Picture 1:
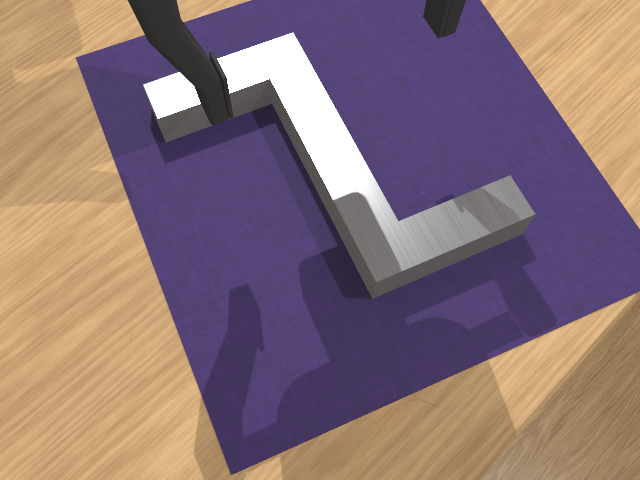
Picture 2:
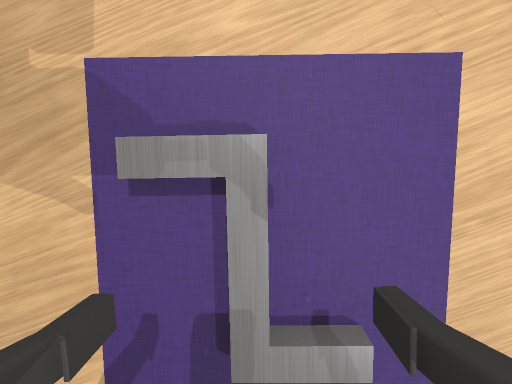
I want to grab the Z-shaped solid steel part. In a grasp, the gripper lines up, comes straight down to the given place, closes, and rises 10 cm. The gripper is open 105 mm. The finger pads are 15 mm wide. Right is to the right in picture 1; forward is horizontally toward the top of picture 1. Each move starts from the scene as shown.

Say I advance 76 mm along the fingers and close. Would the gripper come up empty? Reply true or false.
false

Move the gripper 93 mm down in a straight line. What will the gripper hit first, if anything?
The table

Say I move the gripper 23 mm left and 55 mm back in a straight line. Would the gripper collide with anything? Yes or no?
No

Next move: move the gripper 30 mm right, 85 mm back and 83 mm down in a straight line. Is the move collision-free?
No
